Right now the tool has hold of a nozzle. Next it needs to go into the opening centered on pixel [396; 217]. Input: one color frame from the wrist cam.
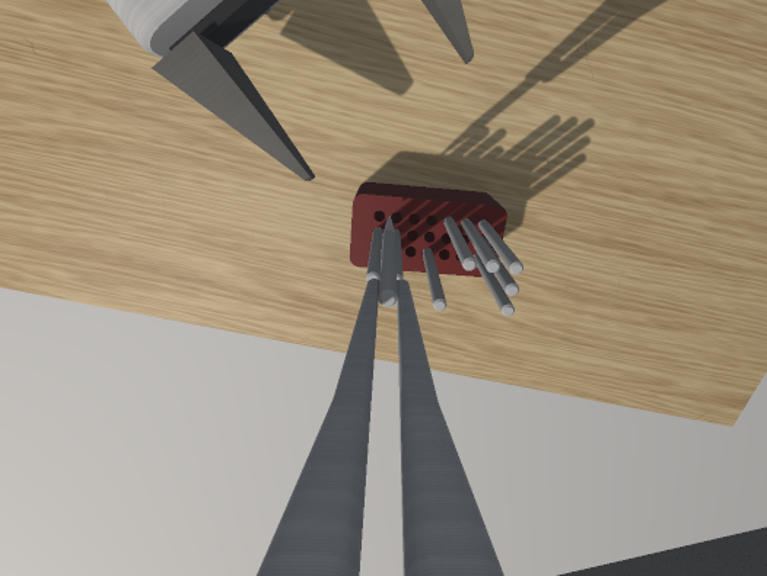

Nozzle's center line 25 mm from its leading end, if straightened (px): (389, 229)
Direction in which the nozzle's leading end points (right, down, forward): [0.00, -0.33, 0.95]
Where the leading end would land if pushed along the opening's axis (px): (389, 211)
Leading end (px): (389, 216)
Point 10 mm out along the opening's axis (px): (397, 222)
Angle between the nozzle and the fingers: 0.1°
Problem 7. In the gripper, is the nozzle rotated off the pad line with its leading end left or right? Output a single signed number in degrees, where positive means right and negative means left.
-0.1
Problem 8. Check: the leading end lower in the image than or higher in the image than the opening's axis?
Higher
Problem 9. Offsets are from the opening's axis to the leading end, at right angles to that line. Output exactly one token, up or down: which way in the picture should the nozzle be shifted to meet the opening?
down
